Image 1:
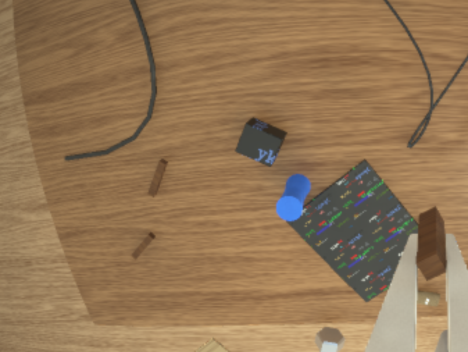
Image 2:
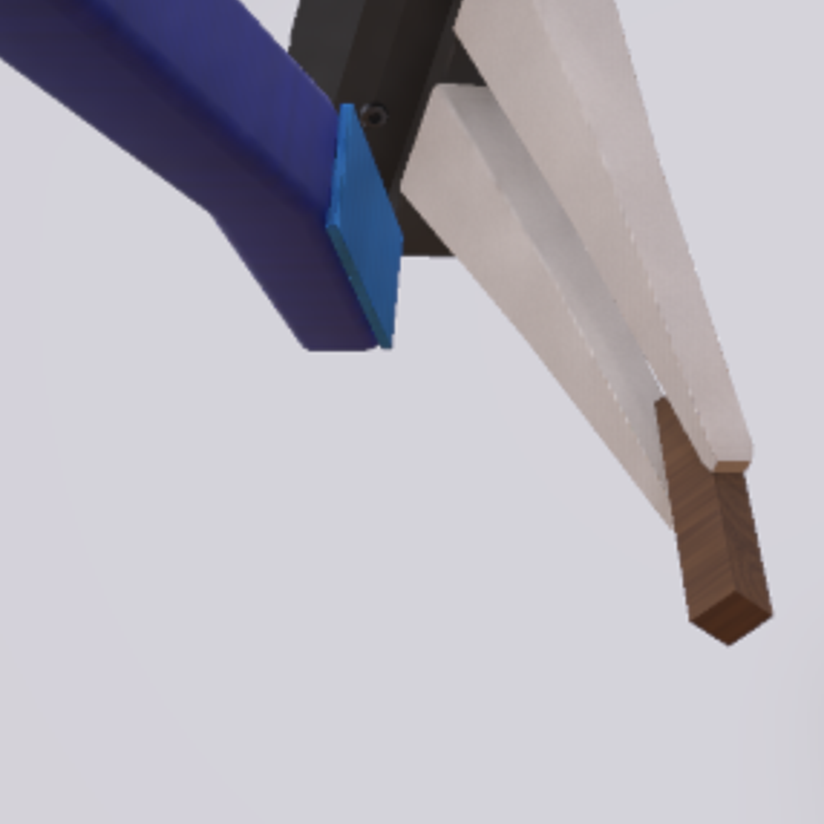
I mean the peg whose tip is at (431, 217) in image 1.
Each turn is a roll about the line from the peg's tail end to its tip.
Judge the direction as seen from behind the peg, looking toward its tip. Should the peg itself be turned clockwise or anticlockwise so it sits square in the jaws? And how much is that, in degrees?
clockwise, 28°
